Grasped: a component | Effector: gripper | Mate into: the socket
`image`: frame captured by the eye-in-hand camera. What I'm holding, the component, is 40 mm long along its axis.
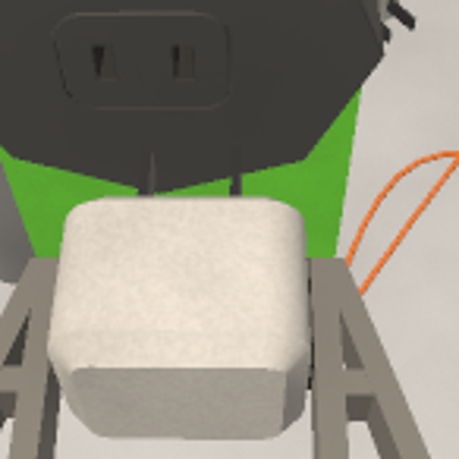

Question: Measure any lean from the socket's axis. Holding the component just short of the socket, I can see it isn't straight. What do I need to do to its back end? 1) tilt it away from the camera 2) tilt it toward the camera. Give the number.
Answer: 1

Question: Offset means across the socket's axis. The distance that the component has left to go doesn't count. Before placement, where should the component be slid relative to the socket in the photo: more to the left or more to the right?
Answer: It should be slid more to the left.

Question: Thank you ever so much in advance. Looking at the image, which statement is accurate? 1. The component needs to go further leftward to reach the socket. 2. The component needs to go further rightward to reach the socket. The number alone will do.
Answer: 1

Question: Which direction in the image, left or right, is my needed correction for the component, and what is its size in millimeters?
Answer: Left, 8.8 mm
